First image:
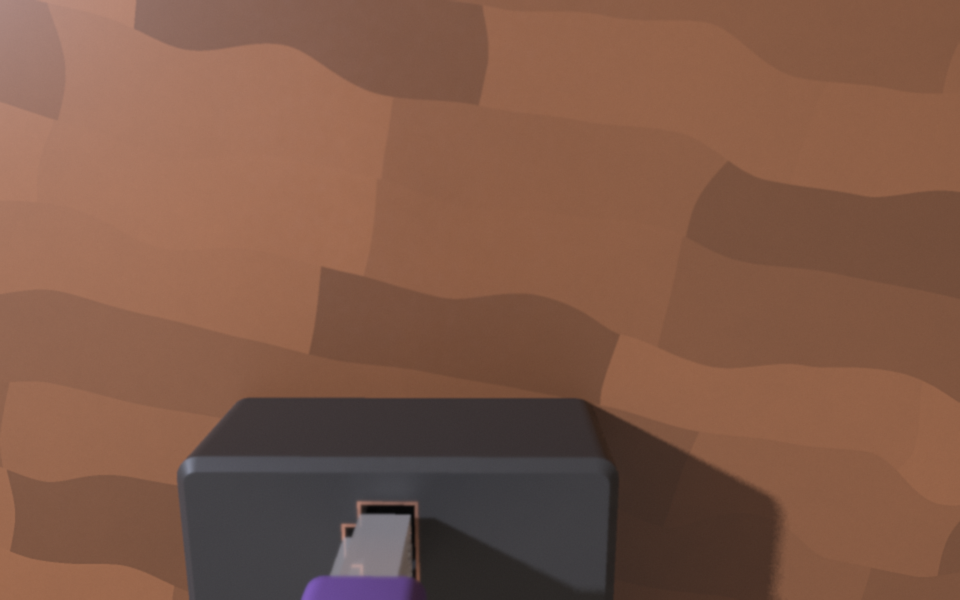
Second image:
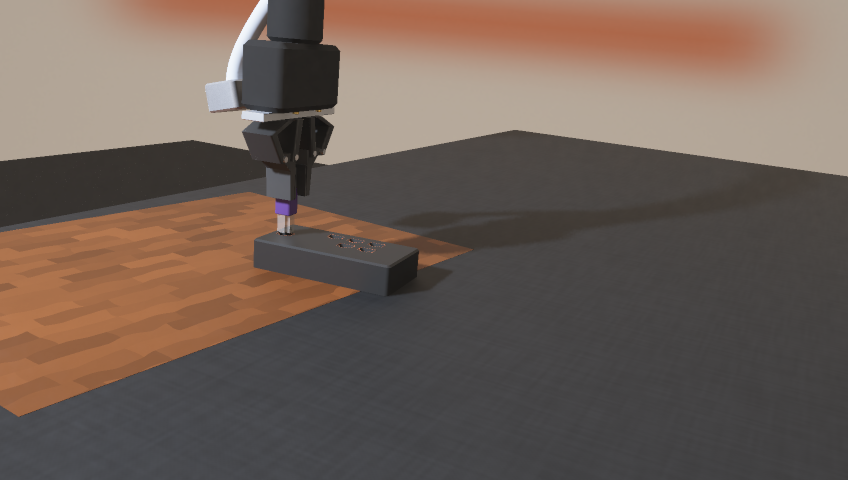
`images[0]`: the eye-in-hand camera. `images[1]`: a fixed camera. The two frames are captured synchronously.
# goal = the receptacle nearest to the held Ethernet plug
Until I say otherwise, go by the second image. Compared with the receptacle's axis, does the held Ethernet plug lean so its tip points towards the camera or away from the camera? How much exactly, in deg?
0°

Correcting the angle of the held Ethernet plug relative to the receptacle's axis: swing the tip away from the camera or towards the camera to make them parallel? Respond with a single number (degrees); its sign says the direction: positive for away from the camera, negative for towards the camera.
0

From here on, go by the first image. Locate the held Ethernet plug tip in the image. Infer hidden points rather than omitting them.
(386, 553)

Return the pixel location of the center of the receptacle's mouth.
(388, 545)

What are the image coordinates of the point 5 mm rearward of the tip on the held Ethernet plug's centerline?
(381, 576)

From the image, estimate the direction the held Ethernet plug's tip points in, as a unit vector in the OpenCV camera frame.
[0.01, -0.23, 0.97]

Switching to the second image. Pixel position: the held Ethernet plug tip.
(285, 231)

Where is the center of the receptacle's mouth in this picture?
(285, 233)

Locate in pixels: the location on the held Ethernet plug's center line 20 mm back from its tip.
(286, 207)

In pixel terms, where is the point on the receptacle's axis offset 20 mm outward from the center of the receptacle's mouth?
(286, 209)

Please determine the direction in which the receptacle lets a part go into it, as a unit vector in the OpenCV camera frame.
[-0.08, 0.96, 0.26]

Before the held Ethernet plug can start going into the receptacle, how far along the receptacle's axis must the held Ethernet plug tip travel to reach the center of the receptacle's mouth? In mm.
2 mm

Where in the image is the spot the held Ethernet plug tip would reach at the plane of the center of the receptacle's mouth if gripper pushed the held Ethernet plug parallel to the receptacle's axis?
(285, 233)

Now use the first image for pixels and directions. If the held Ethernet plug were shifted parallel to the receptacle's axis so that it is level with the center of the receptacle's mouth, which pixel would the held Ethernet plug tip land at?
(388, 545)
